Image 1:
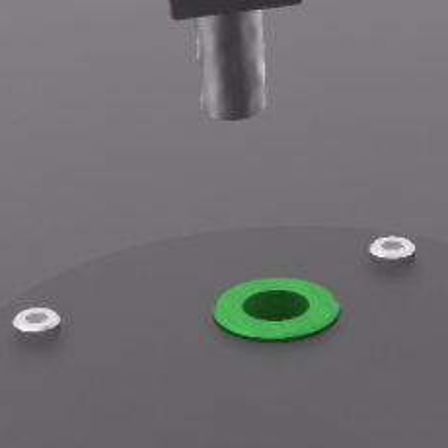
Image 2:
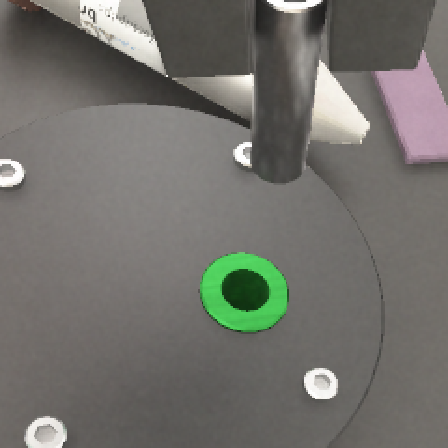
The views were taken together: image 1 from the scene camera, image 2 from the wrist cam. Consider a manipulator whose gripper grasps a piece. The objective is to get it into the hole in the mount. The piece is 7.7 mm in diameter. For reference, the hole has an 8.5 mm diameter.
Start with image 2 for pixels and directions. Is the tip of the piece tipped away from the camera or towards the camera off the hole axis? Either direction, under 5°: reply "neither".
neither

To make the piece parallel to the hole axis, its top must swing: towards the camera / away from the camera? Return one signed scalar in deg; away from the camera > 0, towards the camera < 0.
0

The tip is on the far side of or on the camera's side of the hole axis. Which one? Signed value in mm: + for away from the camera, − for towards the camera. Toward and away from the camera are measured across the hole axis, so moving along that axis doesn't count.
4.4

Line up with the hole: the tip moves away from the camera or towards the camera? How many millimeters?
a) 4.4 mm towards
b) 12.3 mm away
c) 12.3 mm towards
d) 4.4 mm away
a

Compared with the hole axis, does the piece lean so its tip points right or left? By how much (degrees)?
8° right

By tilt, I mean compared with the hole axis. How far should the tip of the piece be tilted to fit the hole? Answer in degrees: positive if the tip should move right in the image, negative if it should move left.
-8°
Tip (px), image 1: (233, 103)
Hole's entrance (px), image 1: (275, 305)
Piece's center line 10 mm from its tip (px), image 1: (229, 28)
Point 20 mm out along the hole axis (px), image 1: (272, 156)
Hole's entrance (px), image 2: (245, 289)
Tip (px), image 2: (278, 162)
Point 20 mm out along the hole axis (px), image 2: (266, 219)
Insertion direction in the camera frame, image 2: [-0.20, 0.40, 0.89]
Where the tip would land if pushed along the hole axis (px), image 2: (247, 268)
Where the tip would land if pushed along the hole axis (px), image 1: (240, 307)
